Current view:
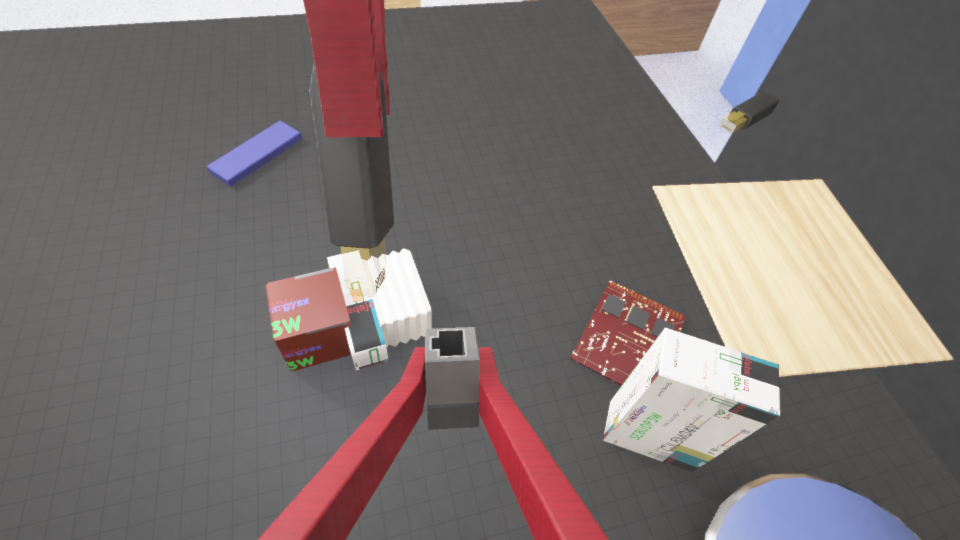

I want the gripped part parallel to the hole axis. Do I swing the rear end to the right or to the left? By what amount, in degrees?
0 deg
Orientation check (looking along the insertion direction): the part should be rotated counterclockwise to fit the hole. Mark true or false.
True
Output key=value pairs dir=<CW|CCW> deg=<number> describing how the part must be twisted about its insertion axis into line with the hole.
dir=CCW deg=13
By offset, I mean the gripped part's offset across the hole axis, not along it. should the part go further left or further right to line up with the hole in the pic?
further right
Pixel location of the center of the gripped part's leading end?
[369, 285]
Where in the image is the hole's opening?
[451, 342]
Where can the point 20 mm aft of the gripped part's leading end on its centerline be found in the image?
[361, 215]
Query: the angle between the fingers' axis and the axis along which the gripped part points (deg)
0 deg
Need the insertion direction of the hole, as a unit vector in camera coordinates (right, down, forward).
[-0.01, 0.88, 0.48]
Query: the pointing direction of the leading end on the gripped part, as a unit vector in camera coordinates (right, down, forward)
[-0.01, 0.88, 0.48]
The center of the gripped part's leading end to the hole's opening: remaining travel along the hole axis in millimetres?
20.1 mm
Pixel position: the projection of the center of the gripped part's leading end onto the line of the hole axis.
[450, 282]
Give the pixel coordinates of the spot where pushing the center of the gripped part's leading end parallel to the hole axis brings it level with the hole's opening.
[375, 346]
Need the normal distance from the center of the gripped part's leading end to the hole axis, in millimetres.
21.7 mm
